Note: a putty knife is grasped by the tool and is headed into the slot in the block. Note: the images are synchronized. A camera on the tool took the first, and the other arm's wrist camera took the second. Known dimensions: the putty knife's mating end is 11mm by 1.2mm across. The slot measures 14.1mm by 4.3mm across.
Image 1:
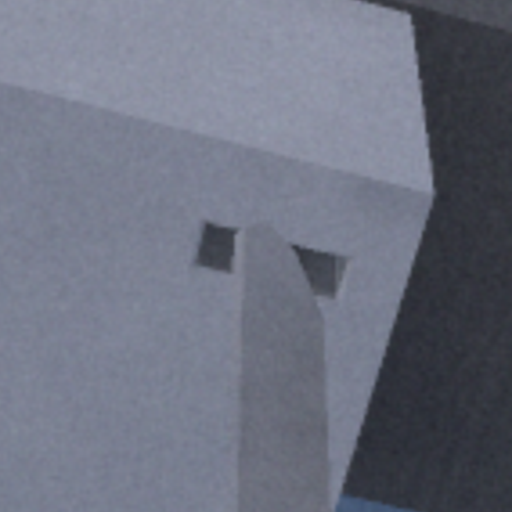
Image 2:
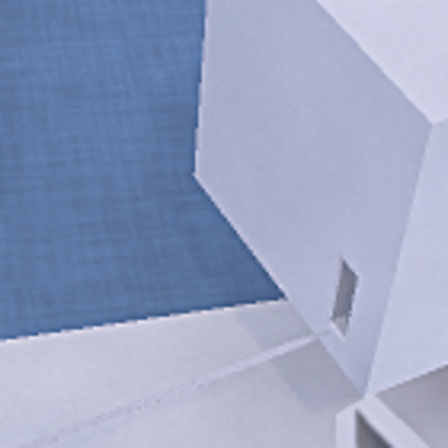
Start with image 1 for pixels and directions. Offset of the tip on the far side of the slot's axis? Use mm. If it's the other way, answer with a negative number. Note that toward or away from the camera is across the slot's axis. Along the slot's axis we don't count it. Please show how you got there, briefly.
Image 1: tip at (279, 238), slot at (271, 263)
Image 2: tip at (325, 332), slot at (341, 299)
Let g be the gap along the axis, d the offset away from image 1's camera, and s the offset to the right in image 1
s ≈ 0.7 mm
In image 1 it looks -2.2 mm out along the axis: 0.41 g + 0.91 d = -2.2
In image 2 it looks 4.1 mm out along the axis: 0.89 g + 0.35 d + 0.28 s = 4.1
Solving: g = 6.5 mm, d = -5.3 mm
So: -5.3

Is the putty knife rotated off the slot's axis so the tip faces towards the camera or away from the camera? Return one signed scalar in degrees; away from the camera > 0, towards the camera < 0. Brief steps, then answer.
Tip at (279, 238)
30 mm back along its center line: (279, 392)
If it were straight, that would be at (279, 392)
The difference has a component of 0.0 px towards the camera
At about 11.23 px/mm, that's 0.0 / 11.23 = 0.0 mm
Its back end leans asin(0.0 / 30) = 0° that way
So: 0

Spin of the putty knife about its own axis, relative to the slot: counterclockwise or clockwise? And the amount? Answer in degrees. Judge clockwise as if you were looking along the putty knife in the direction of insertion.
Clockwise, 35°
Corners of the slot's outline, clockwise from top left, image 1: (205, 224), (348, 260), (336, 302), (194, 266)
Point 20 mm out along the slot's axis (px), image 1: (271, 359)
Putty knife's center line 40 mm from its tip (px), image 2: (91, 422)
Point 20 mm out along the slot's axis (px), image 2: (232, 341)
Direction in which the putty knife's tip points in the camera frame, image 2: [0.88, -0.36, 0.32]
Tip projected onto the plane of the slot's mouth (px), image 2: (360, 319)
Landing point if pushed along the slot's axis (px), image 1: (279, 210)
